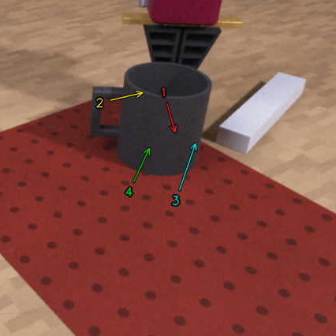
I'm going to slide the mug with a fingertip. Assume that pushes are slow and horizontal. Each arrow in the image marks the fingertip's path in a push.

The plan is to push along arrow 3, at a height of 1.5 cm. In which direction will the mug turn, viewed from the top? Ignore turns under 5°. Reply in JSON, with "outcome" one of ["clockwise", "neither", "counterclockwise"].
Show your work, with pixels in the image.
The push goes from (179, 190) to (195, 143).
In the image, it goes mostly up.
The center of mass is at (154, 122). Projected to the push's height, it's at (151, 139).
The push's line passes right of the center of mass.
Pushing up, right of the center of mass, turns it counterclockwise.
Answer: {"outcome": "counterclockwise"}
